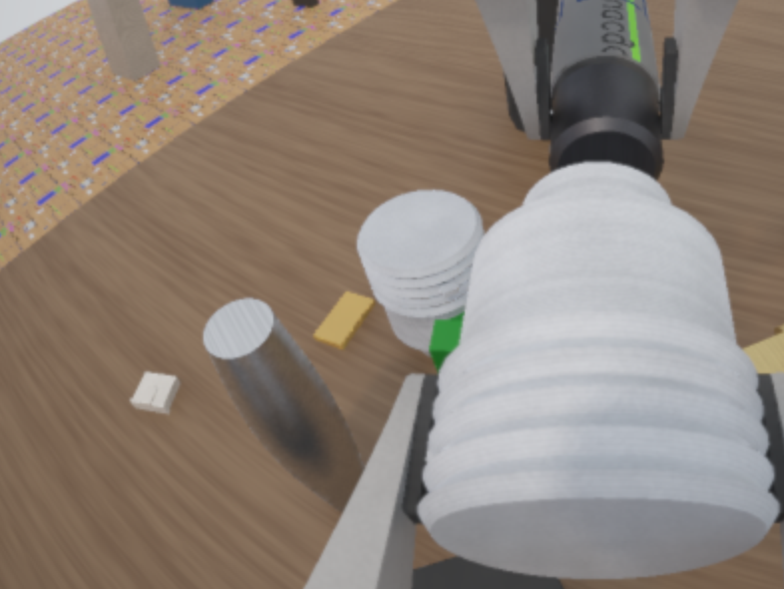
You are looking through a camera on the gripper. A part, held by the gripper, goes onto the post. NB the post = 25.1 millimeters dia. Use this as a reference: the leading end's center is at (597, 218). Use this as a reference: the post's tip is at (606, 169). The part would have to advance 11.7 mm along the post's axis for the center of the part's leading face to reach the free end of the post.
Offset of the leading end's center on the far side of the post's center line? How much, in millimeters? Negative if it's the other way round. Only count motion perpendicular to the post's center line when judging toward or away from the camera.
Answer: 3.0
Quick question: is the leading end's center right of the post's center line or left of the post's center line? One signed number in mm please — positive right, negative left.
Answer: -2.1
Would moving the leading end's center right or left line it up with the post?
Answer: right
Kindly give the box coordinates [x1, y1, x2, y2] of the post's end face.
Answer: [557, 131, 655, 204]
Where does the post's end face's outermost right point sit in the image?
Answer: (655, 168)
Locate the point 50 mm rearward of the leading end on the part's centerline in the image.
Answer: (598, 447)
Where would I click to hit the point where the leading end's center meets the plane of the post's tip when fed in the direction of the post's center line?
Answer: (597, 180)
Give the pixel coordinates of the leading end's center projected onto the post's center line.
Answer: (607, 207)
